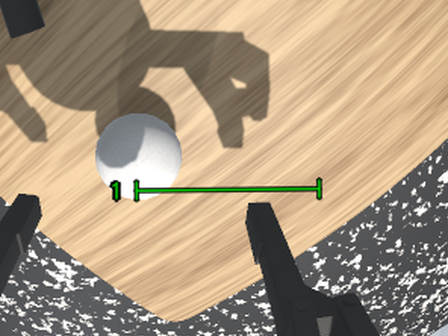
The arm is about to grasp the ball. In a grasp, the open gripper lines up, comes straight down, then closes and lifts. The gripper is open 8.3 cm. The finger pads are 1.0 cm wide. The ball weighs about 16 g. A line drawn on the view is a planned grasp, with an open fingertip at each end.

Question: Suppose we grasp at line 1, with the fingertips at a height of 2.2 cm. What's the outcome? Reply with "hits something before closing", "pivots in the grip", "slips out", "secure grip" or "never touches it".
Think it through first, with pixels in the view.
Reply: Open fingertips: (136, 190) and (319, 188)
Way in: a finger hits the ball at (133, 195).
Answer: hits something before closing
